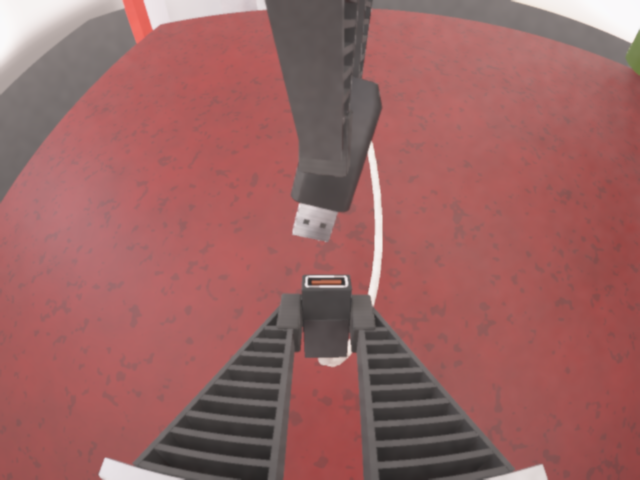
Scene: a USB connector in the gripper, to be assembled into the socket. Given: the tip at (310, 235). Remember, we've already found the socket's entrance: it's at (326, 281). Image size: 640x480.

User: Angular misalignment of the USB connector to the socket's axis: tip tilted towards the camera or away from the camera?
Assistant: Away
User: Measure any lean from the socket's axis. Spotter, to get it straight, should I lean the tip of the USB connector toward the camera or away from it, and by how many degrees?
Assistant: Toward the camera, 3°
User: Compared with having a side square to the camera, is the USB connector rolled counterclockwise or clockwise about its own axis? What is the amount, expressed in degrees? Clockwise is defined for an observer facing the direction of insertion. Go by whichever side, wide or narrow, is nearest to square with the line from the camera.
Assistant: Counterclockwise, 6 deg
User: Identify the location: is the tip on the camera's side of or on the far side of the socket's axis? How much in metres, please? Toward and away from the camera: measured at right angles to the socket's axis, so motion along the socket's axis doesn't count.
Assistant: Far side, 0.007 m
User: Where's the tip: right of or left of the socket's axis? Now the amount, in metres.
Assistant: Left, 0.005 m
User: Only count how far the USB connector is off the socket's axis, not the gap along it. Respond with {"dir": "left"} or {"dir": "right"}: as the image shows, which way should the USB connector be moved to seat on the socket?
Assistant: {"dir": "right"}
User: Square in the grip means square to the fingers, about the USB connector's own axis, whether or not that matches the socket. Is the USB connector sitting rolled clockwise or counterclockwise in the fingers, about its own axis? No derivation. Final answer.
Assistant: Counterclockwise
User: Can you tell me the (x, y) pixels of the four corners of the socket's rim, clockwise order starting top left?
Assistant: (307, 277), (345, 276), (346, 285), (307, 286)
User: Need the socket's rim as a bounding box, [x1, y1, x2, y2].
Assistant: [307, 276, 346, 286]
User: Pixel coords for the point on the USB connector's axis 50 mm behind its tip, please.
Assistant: (354, 81)
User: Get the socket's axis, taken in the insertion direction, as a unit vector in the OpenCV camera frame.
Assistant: [0.00, 0.88, 0.47]
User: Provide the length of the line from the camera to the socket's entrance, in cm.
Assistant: 11.1 cm
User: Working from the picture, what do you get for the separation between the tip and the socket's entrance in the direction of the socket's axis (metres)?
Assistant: 0.014 m
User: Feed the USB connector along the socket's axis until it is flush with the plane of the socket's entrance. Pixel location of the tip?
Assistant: (311, 270)
